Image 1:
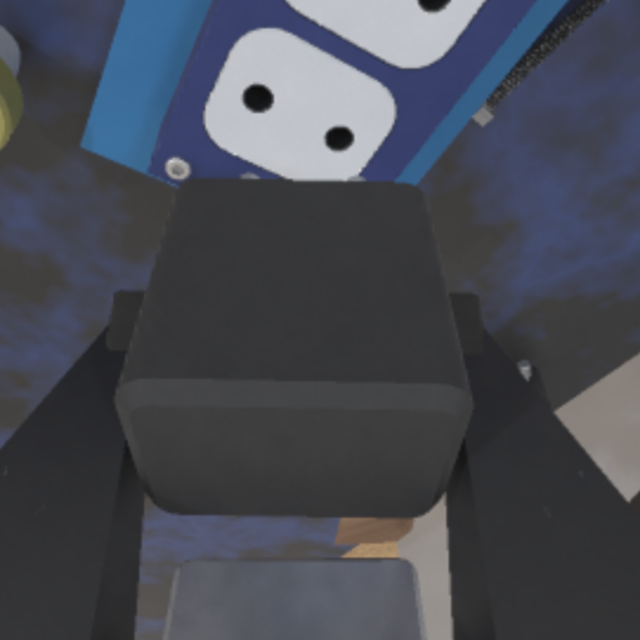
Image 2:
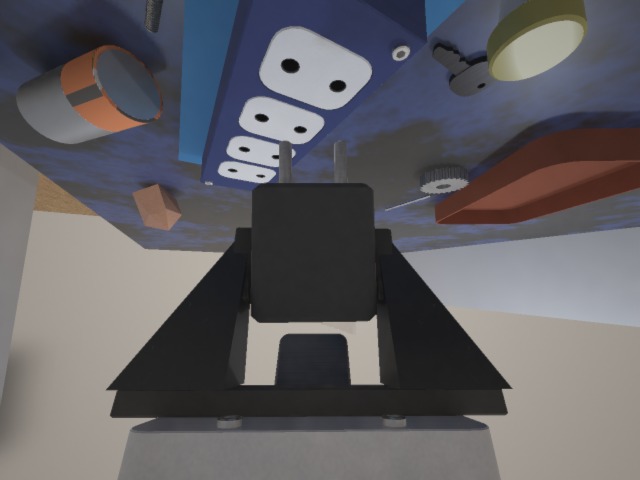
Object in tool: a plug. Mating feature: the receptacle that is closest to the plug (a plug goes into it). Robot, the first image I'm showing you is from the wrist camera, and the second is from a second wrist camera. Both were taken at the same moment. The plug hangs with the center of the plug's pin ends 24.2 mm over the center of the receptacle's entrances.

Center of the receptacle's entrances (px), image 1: (299, 119)
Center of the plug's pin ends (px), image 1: (302, 183)
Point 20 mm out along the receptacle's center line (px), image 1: (299, 176)
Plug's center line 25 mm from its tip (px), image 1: (299, 274)
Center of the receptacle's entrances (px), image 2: (315, 76)
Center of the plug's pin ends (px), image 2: (312, 142)
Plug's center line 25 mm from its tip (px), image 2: (313, 214)
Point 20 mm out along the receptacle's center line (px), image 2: (314, 129)
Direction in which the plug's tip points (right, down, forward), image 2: [-0.01, -1.00, 0.08]
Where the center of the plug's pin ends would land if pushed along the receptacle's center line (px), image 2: (313, 79)
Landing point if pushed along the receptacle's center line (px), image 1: (302, 113)
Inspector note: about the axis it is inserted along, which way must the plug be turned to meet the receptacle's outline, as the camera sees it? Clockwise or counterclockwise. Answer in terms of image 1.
clockwise
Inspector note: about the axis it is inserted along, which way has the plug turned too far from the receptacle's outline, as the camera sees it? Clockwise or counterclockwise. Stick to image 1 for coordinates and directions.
counterclockwise
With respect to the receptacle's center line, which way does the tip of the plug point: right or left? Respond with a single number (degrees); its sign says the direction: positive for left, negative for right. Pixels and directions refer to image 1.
-1
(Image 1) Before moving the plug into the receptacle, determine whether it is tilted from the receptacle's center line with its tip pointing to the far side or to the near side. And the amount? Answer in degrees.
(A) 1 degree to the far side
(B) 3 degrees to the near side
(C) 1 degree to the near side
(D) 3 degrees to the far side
D
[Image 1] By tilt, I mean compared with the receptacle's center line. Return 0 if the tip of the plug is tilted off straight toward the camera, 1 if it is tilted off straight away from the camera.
1
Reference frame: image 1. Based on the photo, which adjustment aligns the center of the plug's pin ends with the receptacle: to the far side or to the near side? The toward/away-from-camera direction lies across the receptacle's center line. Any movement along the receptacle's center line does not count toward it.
Far side
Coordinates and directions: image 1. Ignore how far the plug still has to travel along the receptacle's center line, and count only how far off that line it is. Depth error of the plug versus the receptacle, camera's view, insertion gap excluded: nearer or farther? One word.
nearer
